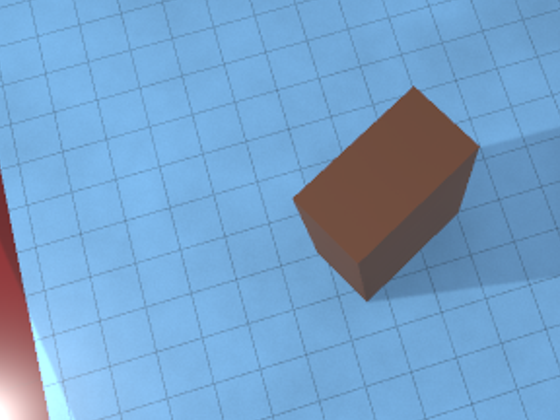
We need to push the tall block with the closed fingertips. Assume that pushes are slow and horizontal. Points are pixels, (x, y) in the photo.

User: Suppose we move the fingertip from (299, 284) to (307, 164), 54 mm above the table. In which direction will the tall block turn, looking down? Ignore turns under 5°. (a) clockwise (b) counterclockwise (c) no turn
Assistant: a
